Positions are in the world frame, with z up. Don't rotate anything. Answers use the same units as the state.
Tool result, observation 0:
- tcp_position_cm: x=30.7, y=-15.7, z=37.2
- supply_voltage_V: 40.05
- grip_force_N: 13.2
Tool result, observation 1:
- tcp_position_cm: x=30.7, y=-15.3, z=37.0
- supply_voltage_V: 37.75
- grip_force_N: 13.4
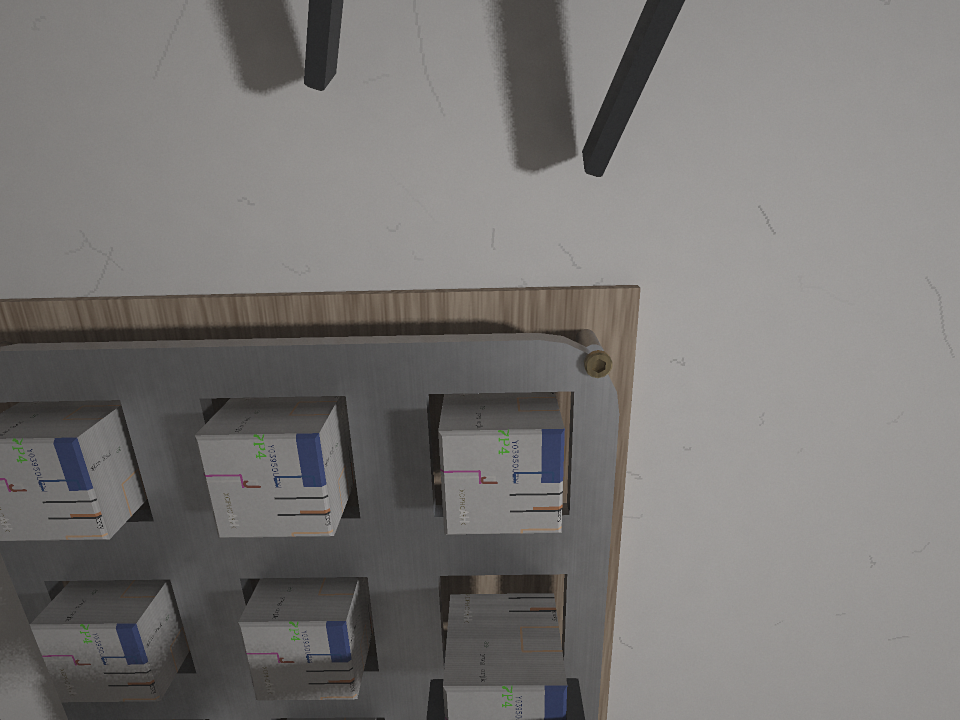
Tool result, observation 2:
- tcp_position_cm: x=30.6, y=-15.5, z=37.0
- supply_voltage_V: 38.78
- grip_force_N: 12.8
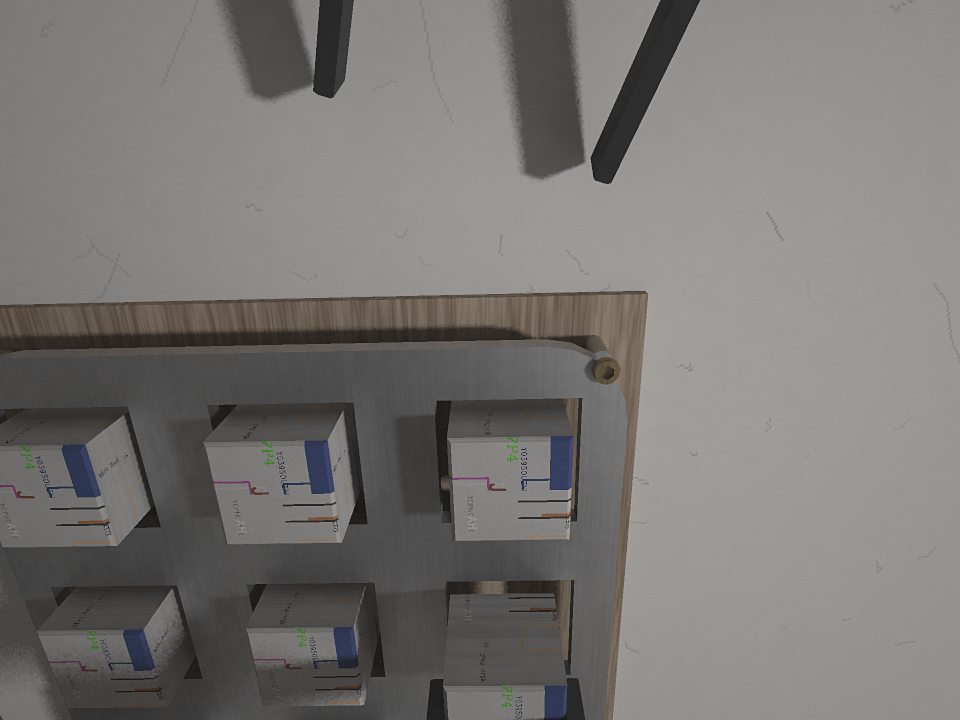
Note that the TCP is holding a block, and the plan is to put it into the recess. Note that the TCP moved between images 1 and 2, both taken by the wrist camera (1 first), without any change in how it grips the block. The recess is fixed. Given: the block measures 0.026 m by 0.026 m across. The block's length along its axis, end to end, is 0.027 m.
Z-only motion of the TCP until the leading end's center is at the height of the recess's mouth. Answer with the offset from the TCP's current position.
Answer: x=0.0, y=0.0, z=-0.1
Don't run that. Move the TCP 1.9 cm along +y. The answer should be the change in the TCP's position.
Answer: x=0.0, y=1.9, z=0.0
